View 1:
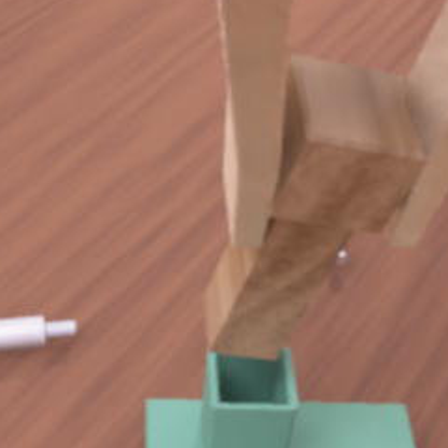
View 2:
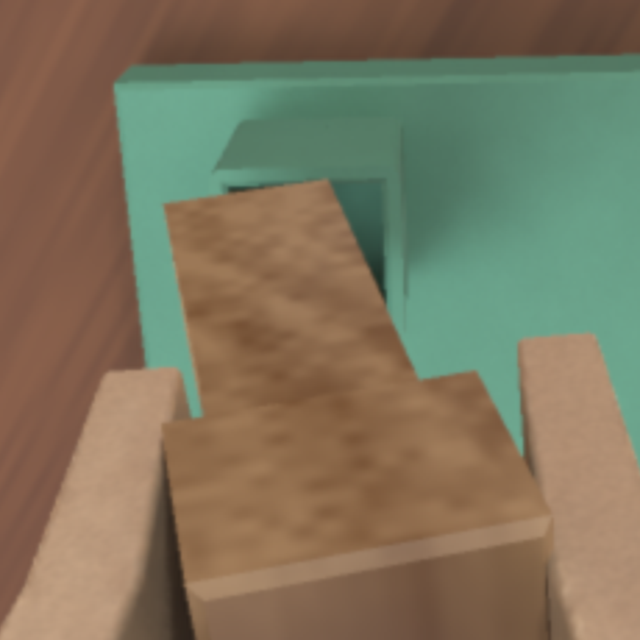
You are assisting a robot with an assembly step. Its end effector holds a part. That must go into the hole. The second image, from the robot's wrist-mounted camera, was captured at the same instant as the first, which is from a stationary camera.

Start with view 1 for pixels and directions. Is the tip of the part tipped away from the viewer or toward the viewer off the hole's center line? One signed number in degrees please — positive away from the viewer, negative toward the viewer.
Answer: 5
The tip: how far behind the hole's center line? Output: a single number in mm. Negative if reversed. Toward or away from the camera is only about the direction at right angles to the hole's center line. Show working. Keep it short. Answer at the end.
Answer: View 1: tip at (239, 327), hole at (252, 376)
View 2: tip at (257, 267), hole at (309, 260)
Let g be the gap along the axis, d the offset away from view 1's camera, and s the offset to the right in view 1
s ≈ -5.3 mm
In view 1 it looks 12.2 mm out along the axis: 0.68 g + 0.74 d + 0.01 s = 12.2
In view 2 it looks 2.2 mm out along the axis: 0.3 g - 0.95 d - 0.11 s = 2.2
Solving: g = 14.8 mm, d = 3.0 mm
Final answer: 3.0
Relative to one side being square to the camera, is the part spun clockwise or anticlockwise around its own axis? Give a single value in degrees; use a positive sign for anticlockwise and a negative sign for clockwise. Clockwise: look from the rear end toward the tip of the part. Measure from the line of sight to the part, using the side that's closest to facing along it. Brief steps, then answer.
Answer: Across its tip, its midline runs from (206, 323) to (272, 331)
Square to the camera, that would run from (208, 311) to (270, 344)
So it's rolled about 27° anticlockwise
Final answer: 27
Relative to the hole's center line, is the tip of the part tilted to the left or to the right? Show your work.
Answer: Tip at (239, 327)
50 mm back along its center line: (308, 199)
If it were straight, that would be at (260, 175)
The difference has a component of 50.2 px to the right
At about 4.37 px/mm, that's 50.2 / 4.37 = 11.5 mm
Its rear end leans asin(11.5 / 50) = 13° that way, so its tip points to the left
Final answer: left
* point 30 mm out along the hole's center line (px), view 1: (264, 297)
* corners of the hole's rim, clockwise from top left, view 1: (216, 350), (283, 352), (289, 403), (219, 401)
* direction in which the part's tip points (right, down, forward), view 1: [-0.28, 0.58, 0.76]
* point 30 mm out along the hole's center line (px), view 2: (290, 341)
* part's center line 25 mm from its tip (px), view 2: (287, 365)
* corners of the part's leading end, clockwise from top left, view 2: (162, 203), (327, 179), (344, 326), (189, 351)
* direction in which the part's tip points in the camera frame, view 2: [-0.24, -0.53, 0.82]
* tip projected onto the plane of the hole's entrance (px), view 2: (269, 231)
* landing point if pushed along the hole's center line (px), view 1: (234, 365)
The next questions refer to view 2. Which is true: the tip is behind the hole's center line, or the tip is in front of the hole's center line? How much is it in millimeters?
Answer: 2.0 mm in front
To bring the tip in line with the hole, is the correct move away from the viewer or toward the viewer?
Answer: away
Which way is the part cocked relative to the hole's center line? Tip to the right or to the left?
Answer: left
